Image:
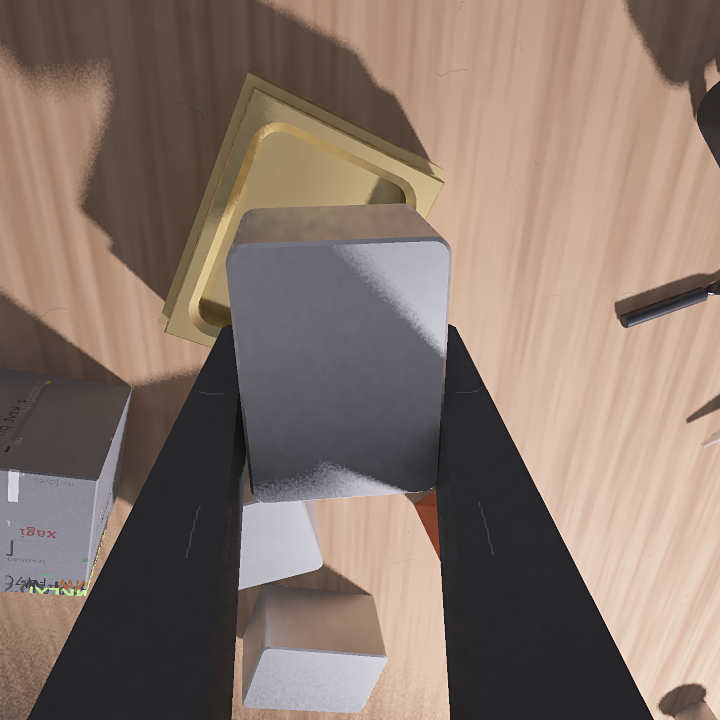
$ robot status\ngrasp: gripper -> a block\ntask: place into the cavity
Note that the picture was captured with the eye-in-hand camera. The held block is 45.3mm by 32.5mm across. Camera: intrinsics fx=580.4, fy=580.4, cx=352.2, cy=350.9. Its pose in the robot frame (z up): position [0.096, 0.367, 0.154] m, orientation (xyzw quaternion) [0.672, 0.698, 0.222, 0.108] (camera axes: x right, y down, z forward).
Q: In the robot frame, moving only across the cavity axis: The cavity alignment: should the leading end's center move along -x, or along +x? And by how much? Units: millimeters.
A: -x, 3 mm

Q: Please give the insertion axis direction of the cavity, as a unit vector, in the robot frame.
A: [0.00, 0.00, -1.00]

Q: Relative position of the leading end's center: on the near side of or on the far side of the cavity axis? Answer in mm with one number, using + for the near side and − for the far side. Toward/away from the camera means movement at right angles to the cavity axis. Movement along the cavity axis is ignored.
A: -5

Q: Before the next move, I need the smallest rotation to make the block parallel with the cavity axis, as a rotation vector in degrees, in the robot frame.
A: [-3, 2, 0]

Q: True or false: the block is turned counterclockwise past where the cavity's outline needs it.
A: True

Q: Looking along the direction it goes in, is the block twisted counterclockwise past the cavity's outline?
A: Yes.

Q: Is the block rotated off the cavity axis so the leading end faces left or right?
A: right

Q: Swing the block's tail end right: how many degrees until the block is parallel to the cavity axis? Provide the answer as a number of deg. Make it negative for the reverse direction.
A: 2

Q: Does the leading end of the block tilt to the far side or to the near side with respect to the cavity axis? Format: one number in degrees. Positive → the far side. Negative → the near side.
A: 3

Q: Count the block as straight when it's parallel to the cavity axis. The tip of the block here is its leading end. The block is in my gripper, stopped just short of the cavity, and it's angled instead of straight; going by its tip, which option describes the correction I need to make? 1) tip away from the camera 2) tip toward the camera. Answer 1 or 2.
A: 2

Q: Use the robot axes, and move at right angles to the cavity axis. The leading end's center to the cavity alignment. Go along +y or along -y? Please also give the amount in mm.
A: -y, 5 mm

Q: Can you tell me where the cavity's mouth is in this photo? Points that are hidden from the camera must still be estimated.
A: (301, 259)

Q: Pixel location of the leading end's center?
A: (333, 321)

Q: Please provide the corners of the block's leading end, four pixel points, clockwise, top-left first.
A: (242, 211), (414, 205), (408, 412), (262, 422)

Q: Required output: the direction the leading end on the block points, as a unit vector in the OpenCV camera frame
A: [-0.09, -0.42, 0.90]

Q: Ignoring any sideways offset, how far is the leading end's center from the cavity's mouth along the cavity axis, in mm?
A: 28 mm

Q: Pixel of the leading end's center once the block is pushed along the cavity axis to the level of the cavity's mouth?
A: (319, 273)
